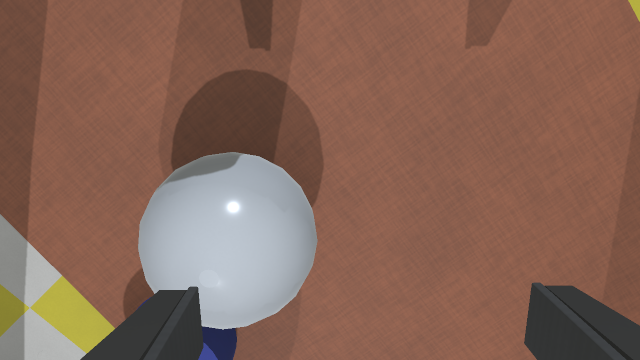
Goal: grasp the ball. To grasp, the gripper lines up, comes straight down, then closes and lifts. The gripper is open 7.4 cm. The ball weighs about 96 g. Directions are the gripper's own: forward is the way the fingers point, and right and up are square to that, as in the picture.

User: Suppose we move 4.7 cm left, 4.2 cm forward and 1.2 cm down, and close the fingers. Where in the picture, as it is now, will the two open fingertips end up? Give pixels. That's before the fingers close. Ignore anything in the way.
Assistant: (100, 278) and (320, 276)

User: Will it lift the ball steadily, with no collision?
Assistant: No.

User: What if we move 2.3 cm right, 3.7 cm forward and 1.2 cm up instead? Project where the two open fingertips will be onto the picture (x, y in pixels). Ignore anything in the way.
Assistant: (306, 213) and (543, 211)

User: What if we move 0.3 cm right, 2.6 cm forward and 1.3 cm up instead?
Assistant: (236, 221) and (496, 218)
